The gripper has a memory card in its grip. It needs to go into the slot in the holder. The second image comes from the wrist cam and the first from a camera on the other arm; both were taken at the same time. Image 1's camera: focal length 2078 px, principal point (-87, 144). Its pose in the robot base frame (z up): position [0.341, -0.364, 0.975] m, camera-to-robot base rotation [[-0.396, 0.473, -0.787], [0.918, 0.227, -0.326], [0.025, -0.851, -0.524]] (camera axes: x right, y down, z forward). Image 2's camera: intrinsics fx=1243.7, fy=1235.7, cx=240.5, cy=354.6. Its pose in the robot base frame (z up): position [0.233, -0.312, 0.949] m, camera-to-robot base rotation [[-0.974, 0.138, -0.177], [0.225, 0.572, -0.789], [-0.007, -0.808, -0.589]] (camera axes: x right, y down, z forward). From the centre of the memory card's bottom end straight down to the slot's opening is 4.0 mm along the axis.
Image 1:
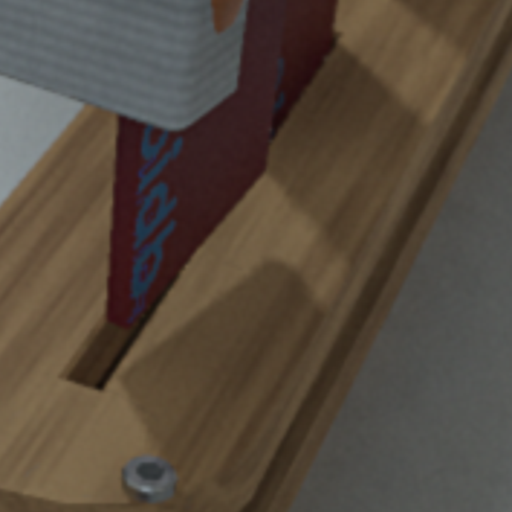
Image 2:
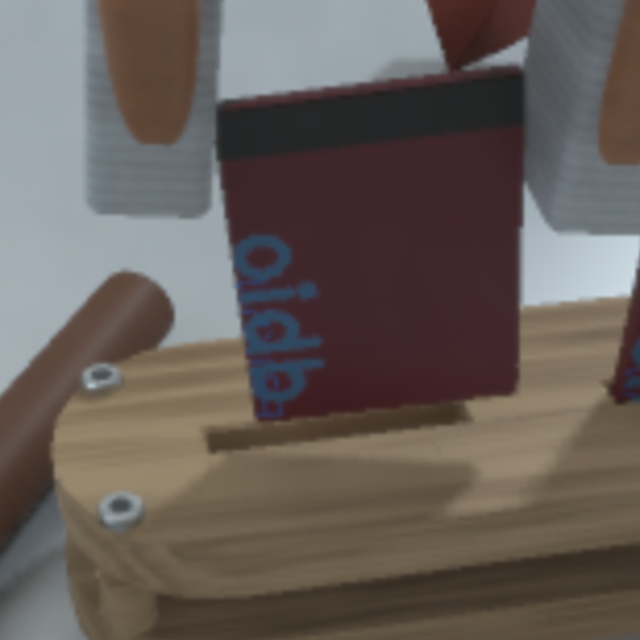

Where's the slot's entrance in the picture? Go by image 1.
(140, 298)

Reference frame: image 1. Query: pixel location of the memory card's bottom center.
(188, 244)

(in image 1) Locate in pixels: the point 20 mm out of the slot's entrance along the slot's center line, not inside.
(161, 88)

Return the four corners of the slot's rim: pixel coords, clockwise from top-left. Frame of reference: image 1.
(174, 219), (208, 229), (101, 388), (64, 376)

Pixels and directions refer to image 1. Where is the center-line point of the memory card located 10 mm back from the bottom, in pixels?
(197, 148)

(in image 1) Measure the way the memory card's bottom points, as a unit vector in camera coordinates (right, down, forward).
[0.01, 0.79, 0.61]

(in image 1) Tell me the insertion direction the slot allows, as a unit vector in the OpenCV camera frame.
[-0.03, 0.85, 0.52]

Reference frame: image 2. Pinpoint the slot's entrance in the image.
(337, 424)

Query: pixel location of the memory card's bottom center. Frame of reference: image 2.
(384, 403)

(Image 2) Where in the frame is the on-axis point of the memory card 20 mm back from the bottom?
(373, 220)

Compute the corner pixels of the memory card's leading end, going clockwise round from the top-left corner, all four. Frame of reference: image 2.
(254, 410), (513, 381), (518, 395), (255, 425)

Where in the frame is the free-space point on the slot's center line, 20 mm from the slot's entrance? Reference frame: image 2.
(346, 244)

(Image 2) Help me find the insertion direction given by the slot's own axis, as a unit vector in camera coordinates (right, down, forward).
[0.01, 0.81, 0.59]

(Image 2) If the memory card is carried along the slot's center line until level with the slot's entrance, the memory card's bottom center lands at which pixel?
(382, 436)

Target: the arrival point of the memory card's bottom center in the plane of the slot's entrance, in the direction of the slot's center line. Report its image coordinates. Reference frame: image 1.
(184, 283)

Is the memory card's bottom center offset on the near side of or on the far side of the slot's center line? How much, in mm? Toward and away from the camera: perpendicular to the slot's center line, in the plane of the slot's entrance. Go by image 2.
Near side, 1 mm

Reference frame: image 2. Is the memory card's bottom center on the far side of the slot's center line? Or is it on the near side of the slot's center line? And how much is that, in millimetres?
Near side, 1 mm

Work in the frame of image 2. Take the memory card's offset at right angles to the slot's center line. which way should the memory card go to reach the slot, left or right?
left

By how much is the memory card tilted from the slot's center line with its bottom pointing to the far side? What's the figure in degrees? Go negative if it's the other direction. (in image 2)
3

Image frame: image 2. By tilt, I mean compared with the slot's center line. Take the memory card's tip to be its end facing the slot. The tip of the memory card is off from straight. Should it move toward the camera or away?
toward

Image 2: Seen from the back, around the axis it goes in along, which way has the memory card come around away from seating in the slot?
Clockwise

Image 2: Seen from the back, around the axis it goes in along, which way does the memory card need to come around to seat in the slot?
Counterclockwise

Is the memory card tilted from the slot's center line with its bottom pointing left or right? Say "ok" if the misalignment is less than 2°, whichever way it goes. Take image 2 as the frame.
Right
